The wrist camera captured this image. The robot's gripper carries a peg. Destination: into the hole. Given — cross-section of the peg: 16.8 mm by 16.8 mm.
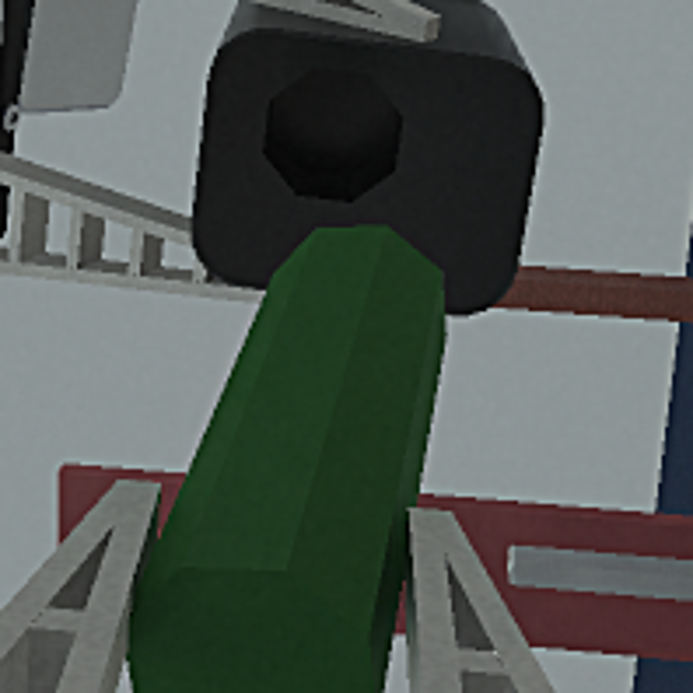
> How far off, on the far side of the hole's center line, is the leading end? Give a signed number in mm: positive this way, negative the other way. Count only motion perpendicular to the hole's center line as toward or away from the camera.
-1
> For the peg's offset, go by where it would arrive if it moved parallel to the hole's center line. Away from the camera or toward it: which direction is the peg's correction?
Away from the camera.
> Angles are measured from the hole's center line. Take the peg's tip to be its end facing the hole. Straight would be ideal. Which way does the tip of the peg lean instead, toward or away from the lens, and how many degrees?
Toward the lens, 6°
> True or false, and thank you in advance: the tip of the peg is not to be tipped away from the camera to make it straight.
False
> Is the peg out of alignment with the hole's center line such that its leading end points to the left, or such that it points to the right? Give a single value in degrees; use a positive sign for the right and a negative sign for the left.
+8
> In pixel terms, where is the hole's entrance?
(332, 135)
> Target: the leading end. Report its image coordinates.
(360, 303)
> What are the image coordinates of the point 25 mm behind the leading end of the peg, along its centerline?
(316, 447)
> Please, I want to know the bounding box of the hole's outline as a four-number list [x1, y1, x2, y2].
[263, 68, 402, 201]
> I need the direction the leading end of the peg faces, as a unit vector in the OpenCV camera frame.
[0.18, -0.34, 0.92]
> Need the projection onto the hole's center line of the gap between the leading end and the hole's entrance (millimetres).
64
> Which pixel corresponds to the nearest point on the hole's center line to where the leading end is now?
(324, 310)
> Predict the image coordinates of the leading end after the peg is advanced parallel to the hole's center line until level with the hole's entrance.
(357, 130)
